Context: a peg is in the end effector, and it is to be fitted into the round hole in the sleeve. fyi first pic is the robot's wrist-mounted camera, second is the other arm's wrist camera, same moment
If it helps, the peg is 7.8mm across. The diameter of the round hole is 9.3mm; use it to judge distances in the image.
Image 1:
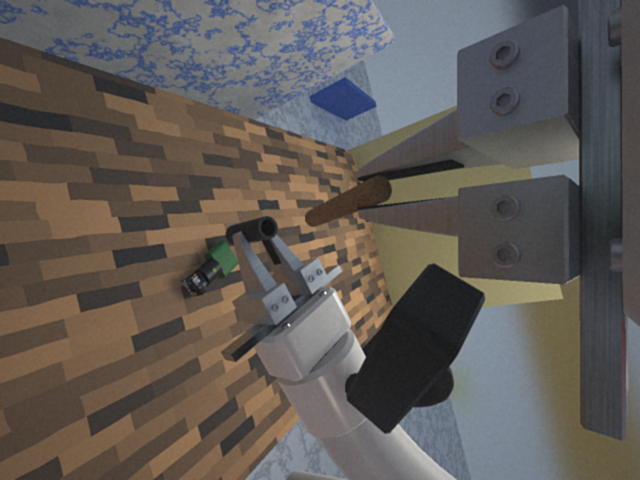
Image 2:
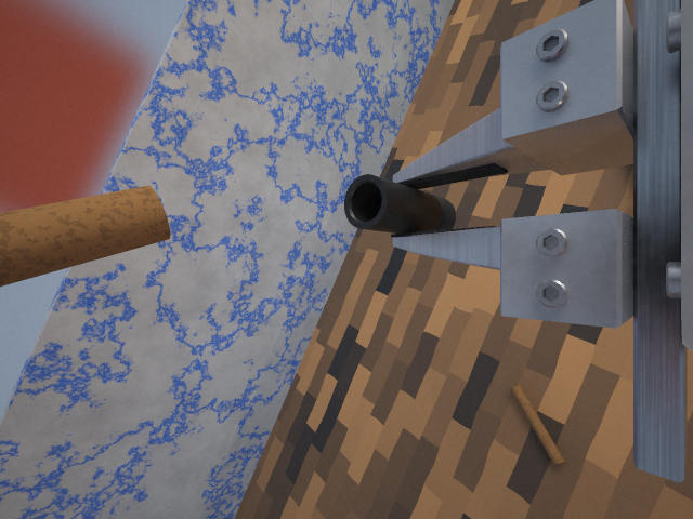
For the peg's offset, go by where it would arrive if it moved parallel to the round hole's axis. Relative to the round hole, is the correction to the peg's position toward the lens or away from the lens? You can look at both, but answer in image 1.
Away from the lens

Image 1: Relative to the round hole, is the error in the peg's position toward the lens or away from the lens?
Toward the lens

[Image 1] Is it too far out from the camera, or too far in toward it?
Too far in toward the camera, 8 mm.

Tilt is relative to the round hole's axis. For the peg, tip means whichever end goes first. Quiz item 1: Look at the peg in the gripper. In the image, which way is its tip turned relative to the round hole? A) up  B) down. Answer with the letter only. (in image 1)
B

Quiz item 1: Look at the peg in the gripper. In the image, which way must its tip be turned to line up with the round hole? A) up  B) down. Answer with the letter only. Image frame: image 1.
A

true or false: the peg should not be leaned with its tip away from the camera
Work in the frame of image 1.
true
